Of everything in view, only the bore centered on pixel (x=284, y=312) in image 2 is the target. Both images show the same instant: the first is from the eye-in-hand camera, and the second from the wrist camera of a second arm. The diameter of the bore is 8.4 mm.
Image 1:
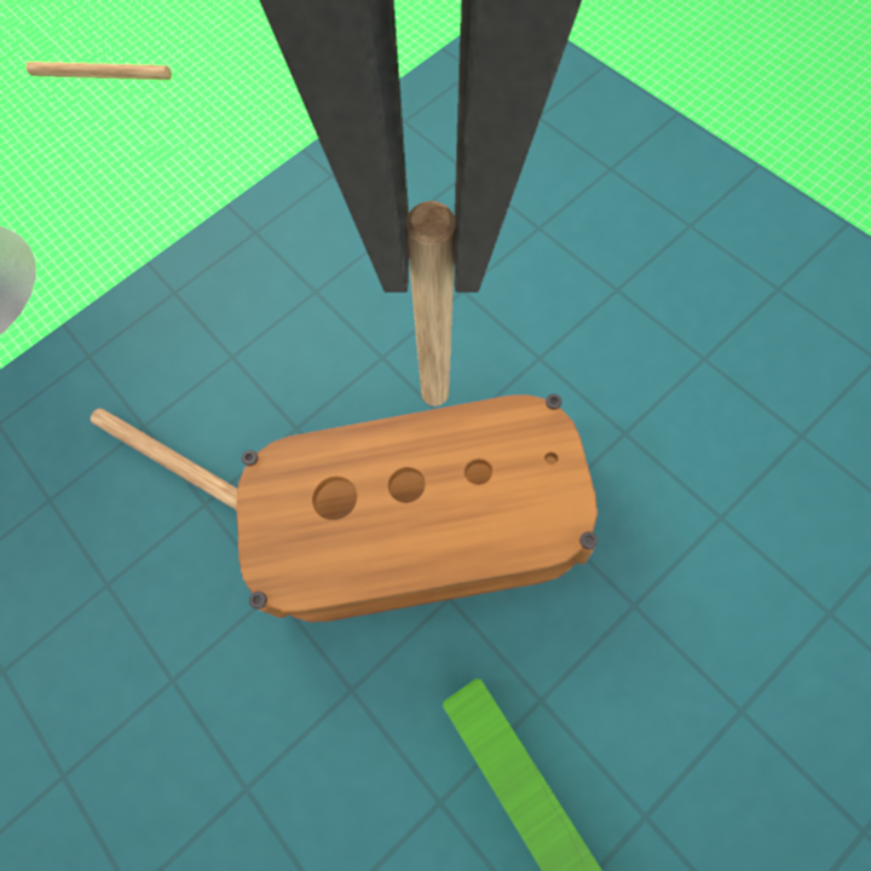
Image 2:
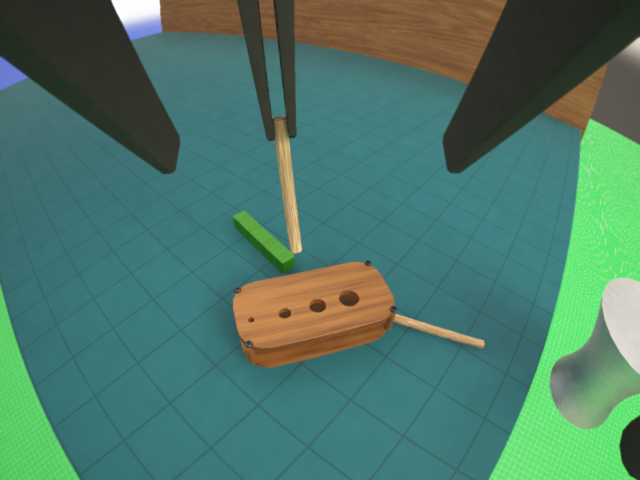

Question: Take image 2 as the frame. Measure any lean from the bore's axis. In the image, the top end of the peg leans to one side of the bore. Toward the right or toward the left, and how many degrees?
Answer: Toward the left, 5°

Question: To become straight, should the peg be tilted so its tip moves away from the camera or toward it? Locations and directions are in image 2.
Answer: It should be tilted so its tip moves away from the camera.

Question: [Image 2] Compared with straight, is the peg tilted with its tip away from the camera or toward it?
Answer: It's tilted with its tip toward the camera.

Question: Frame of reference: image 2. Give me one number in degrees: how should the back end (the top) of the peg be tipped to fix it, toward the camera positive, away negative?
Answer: +8°

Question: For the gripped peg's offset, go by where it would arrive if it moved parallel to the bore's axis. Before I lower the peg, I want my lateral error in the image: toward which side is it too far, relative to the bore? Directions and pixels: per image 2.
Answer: The right.

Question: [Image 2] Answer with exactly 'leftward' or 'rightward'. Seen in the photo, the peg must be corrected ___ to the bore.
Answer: leftward
